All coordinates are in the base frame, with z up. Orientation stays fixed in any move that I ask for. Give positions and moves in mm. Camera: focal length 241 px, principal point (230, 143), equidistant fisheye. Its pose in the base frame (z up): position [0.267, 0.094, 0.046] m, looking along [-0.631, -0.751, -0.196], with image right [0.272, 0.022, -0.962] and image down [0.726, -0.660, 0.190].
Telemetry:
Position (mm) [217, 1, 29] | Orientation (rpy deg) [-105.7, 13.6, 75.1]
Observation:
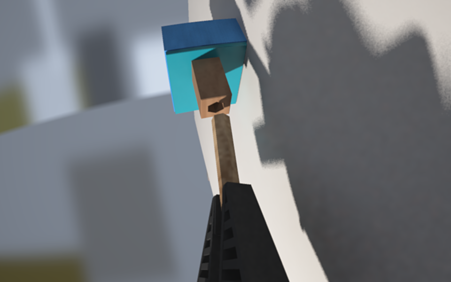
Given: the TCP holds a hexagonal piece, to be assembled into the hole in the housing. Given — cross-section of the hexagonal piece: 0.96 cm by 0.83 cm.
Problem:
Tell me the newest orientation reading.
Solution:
[-105.7, 13.6, 75.1]

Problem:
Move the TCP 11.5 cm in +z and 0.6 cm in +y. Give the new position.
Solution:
[217, 7, 144]
